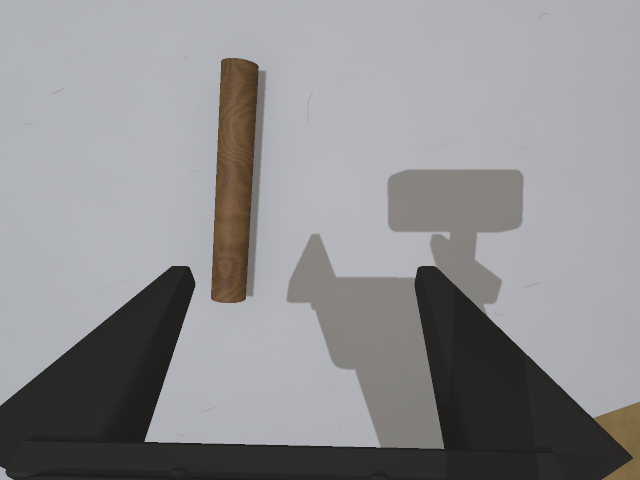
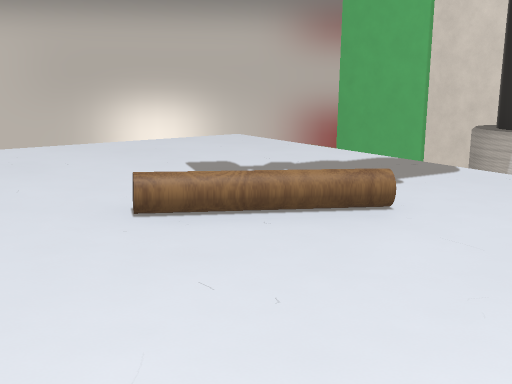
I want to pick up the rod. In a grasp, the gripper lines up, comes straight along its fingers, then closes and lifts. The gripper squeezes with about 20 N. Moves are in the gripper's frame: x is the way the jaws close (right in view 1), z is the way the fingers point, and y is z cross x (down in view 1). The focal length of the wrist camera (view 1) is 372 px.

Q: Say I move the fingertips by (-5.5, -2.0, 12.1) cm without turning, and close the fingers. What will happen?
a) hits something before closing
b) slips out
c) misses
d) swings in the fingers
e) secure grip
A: c
